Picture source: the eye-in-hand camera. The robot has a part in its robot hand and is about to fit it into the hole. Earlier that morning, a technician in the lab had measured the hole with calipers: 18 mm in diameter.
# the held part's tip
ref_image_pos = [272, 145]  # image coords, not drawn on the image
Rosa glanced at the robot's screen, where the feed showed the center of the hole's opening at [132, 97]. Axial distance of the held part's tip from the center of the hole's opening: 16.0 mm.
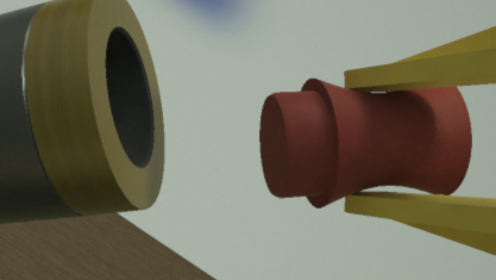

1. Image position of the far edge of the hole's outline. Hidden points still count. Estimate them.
[150, 97]

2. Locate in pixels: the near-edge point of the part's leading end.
[287, 148]

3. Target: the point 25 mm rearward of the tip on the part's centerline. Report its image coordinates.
[417, 137]

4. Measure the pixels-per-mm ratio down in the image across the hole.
7.6

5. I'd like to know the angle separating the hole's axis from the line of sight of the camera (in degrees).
73°

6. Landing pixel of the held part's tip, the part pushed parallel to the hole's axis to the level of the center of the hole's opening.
[169, 160]

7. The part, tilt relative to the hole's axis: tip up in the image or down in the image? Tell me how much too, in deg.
up, 6°

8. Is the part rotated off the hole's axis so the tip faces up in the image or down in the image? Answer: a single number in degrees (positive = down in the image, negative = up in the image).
-6

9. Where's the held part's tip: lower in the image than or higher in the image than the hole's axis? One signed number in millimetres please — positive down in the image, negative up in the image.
9.6

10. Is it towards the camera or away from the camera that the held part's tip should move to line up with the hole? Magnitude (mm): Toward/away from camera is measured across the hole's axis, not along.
towards, 14.3 mm

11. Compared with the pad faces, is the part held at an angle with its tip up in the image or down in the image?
down

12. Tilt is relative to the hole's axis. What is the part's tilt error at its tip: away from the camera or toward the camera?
The tip is off by 20° toward the camera.

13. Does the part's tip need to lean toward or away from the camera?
It needs to lean away from the camera.
